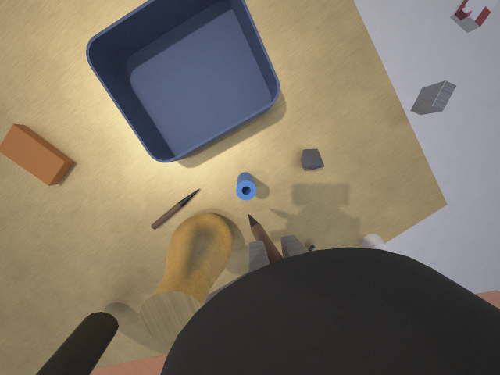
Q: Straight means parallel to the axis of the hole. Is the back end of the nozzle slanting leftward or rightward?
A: It slants rightward.
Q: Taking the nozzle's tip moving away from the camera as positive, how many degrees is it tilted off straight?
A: 2°
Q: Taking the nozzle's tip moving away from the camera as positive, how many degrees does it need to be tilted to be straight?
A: -2°
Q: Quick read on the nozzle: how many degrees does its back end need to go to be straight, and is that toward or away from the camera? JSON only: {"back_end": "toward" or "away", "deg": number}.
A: {"back_end": "away", "deg": 2}
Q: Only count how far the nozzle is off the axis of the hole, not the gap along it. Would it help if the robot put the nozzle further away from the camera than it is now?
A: No
